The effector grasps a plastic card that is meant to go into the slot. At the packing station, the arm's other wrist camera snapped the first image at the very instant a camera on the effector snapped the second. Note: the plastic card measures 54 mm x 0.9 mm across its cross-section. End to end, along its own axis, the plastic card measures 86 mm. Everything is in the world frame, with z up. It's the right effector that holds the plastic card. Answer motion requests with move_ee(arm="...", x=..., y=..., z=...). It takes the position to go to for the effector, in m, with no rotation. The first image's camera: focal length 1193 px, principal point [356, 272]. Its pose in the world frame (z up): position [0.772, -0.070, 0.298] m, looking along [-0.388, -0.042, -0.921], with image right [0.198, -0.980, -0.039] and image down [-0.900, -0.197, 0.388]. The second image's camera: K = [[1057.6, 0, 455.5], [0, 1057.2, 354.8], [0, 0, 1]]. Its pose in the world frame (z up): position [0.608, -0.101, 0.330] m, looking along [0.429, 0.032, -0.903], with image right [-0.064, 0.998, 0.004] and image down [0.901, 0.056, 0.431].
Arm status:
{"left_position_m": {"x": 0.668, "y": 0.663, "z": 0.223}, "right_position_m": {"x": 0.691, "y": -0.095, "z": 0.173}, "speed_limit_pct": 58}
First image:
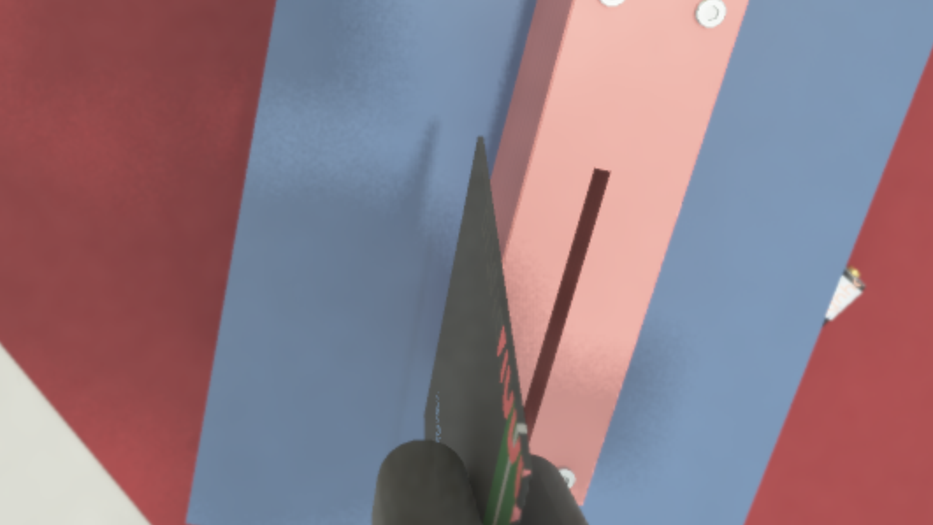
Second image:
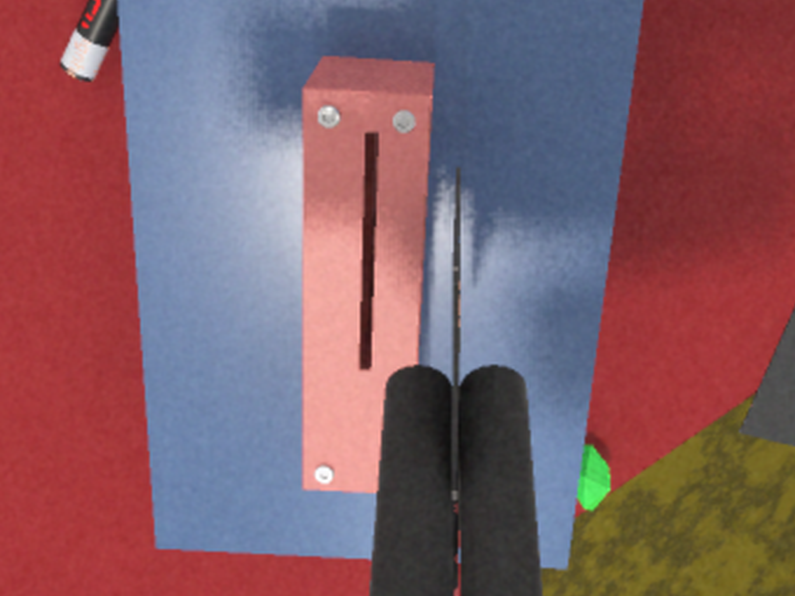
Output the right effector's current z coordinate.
0.173 m
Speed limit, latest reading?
58%
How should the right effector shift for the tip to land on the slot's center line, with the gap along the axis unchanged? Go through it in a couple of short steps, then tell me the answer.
Now at {"x": 0.691, "y": -0.095, "z": 0.173}
Move by {"x": -0.005, "y": -0.020, "z": 0.000}
x: 0.691 - 0.005 = 0.686
y: -0.095 - 0.020 = -0.115
z: 0.173 + 0.000 = 0.173
Final answer: move_ee(arm="right", x=0.686, y=-0.115, z=0.173)
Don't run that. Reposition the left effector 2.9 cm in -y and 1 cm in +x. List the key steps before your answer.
Now at {"x": 0.668, "y": 0.663, "z": 0.223}
Move by {"x": 0.010, "y": -0.029, "z": 0.000}
x: 0.668 + 0.010 = 0.678
y: 0.663 - 0.029 = 0.634
z: 0.223 + 0.000 = 0.223
Final answer: move_ee(arm="left", x=0.678, y=0.634, z=0.223)
